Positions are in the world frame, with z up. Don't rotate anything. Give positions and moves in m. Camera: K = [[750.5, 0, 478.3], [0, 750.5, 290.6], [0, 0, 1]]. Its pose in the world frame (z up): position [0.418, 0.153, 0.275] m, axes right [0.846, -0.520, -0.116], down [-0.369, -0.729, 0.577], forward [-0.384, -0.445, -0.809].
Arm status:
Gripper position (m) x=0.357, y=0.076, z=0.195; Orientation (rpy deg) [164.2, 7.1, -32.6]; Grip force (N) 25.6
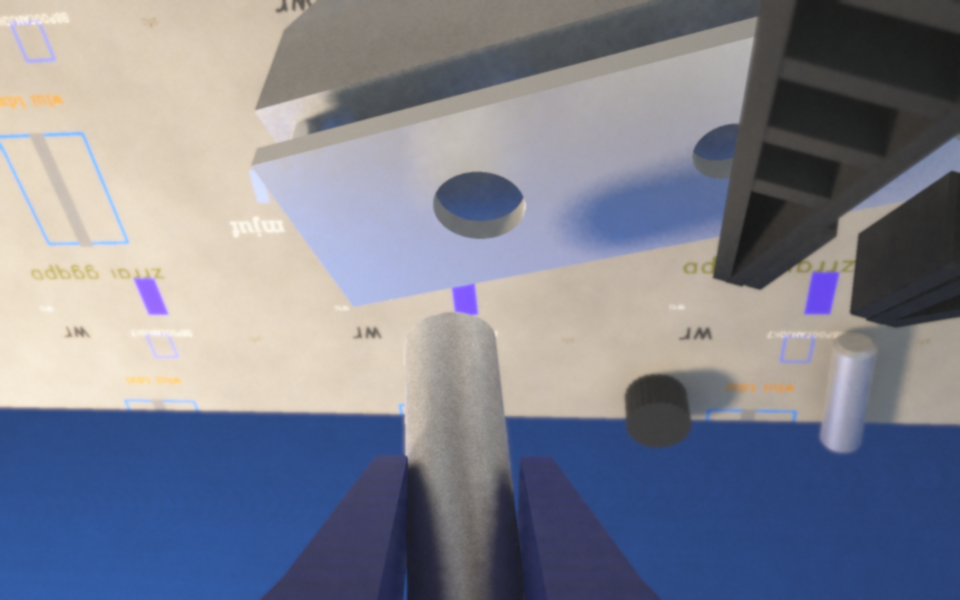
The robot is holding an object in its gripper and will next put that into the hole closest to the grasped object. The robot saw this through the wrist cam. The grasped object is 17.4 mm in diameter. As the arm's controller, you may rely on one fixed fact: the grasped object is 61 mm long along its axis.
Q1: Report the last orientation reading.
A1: [164.2, 7.1, -32.6]
